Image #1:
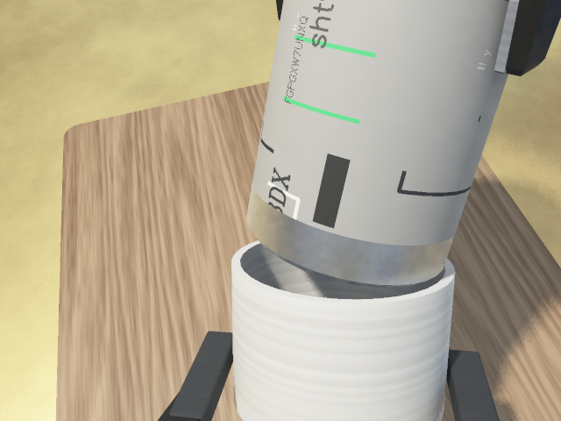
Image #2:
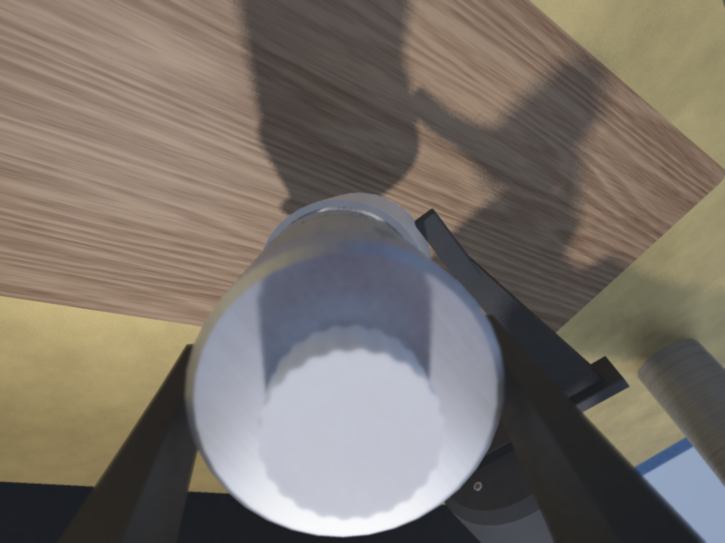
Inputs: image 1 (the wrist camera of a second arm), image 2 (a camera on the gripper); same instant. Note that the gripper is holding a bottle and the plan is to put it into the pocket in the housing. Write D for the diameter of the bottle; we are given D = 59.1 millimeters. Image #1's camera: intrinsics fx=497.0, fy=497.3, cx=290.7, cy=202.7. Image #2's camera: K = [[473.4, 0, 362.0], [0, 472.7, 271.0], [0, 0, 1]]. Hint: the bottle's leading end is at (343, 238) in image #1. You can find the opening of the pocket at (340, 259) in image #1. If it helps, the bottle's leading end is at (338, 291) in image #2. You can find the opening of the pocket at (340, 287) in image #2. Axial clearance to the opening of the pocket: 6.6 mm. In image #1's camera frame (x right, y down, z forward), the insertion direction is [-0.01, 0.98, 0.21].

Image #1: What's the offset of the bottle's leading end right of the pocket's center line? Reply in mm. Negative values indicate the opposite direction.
0.6

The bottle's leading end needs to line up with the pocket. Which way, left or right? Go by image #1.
Left

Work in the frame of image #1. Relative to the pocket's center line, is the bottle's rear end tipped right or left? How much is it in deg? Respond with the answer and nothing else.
Right, 11 degrees

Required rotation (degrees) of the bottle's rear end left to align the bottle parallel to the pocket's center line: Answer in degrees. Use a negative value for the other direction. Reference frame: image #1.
11

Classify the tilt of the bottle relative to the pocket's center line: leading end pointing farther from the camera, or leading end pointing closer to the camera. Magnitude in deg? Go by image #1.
Farther, 7 degrees

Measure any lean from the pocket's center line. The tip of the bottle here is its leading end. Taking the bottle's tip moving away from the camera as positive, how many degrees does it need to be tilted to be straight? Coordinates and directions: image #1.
-7°

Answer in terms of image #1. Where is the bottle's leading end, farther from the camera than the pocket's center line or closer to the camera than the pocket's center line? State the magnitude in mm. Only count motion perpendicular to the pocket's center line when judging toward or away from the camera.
Closer, 0.2 mm

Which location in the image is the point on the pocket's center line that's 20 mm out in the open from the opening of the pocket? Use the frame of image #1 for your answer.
(342, 194)

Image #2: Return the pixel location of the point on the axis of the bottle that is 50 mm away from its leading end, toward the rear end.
(342, 337)

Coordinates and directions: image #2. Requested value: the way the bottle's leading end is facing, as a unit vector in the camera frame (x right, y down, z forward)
[-0.07, -0.19, 0.98]

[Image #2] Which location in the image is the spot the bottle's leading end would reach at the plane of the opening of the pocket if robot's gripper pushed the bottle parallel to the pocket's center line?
(342, 287)

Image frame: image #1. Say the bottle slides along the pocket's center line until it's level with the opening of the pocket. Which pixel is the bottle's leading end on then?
(342, 259)
